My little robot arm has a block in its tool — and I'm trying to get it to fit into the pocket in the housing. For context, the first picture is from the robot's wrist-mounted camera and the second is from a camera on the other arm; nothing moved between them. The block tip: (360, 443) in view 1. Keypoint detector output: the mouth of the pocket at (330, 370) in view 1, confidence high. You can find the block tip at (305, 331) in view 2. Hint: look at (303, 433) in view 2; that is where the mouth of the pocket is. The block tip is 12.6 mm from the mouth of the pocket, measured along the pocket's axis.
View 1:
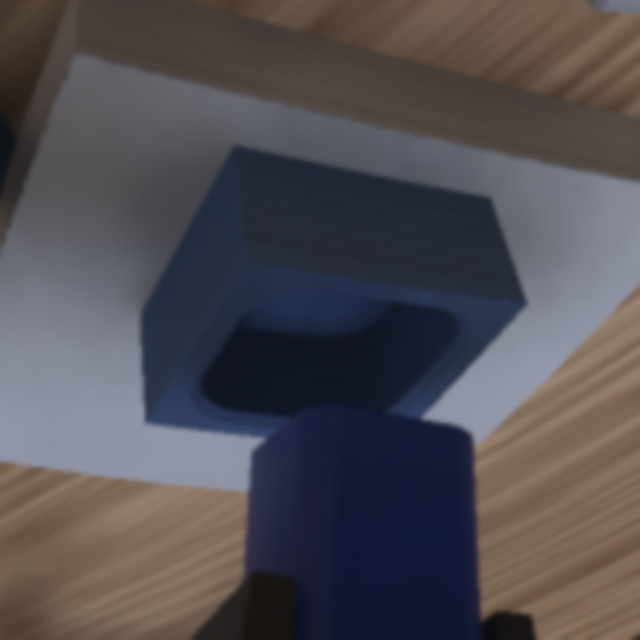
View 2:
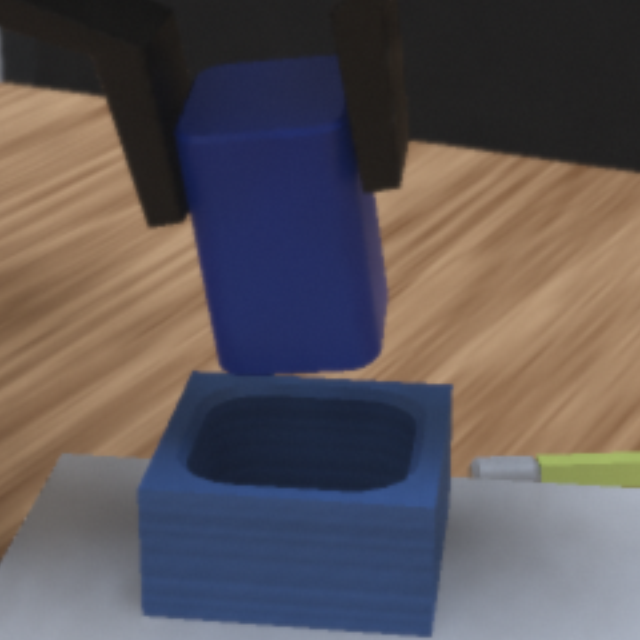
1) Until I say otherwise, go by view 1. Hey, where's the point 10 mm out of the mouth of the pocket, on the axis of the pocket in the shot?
(343, 439)
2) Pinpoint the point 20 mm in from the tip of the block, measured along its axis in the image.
(357, 610)
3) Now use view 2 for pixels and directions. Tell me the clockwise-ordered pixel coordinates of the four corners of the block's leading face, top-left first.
(241, 295), (385, 286), (375, 369), (221, 378)
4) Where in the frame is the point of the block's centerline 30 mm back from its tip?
(271, 122)
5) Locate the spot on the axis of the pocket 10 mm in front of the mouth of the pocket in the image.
(303, 362)
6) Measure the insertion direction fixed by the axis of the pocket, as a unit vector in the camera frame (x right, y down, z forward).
[0.02, 0.94, 0.35]
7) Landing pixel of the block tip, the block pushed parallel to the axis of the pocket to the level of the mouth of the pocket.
(305, 420)
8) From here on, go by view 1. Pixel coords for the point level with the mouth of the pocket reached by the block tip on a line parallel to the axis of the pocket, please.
(342, 353)
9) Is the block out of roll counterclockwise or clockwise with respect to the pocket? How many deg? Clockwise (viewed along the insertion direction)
Counterclockwise, 1 deg
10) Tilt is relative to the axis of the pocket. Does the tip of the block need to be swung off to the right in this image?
No.
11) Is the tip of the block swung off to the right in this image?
Yes.
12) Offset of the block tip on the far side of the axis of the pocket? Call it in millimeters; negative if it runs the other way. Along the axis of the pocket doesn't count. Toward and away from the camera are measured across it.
-4
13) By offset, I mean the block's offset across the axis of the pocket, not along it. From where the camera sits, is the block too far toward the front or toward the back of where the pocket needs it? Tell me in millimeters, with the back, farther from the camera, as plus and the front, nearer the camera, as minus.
-4 mm
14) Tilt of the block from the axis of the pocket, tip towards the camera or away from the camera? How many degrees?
Towards, 6 deg
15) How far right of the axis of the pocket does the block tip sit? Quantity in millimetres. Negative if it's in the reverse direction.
+2
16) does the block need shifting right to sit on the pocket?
no
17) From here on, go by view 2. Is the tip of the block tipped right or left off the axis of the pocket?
Right
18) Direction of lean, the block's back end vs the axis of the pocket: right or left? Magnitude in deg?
Left, 8 deg
